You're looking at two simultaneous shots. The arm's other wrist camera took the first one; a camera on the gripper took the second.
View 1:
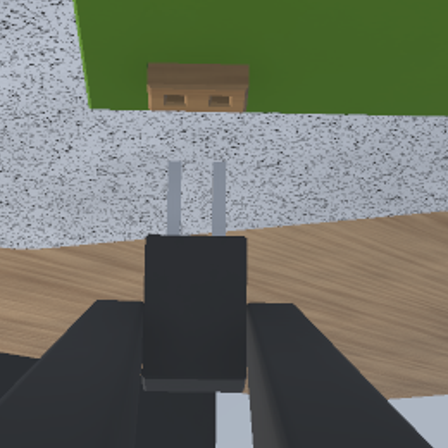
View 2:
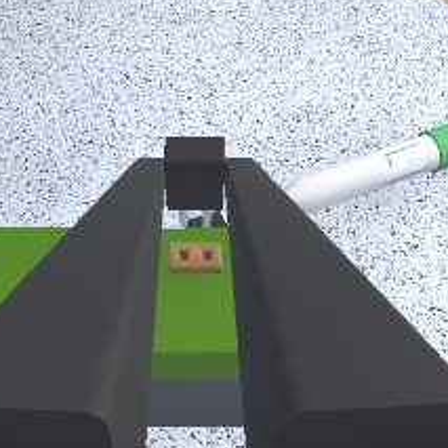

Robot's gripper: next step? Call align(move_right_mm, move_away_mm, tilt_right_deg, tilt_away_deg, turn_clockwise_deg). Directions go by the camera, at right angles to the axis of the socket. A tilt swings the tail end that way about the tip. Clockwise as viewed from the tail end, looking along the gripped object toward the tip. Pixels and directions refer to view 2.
align(0.1, -4.3, 0, 0, 0)

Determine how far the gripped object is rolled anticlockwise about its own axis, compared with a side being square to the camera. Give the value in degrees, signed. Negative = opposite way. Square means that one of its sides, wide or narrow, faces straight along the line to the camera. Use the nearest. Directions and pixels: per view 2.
0

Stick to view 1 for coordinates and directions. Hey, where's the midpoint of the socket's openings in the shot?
(197, 100)

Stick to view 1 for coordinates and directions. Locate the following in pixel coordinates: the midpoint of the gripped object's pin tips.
(197, 164)

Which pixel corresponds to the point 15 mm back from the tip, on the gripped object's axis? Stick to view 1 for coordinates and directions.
(195, 288)

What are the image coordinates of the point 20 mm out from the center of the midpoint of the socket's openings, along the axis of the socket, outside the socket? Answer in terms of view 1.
(195, 268)

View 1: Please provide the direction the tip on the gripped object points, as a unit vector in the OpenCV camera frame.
[0.01, -0.96, 0.29]

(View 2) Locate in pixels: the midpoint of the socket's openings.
(195, 254)

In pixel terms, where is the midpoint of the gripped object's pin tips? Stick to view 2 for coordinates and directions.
(195, 223)

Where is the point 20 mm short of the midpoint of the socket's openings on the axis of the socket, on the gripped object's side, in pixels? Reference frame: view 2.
(195, 204)

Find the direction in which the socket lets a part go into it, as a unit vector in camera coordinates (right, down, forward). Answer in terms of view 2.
[-0.01, 0.58, 0.81]

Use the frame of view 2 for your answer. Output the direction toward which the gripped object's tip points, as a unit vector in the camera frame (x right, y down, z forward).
[-0.01, 0.58, 0.81]

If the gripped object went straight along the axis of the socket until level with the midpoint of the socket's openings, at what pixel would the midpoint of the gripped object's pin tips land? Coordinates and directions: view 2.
(195, 237)

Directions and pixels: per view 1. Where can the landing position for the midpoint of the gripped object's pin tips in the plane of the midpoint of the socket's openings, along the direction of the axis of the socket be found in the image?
(197, 118)

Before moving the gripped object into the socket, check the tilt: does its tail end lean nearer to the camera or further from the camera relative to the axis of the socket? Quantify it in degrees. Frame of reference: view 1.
0°
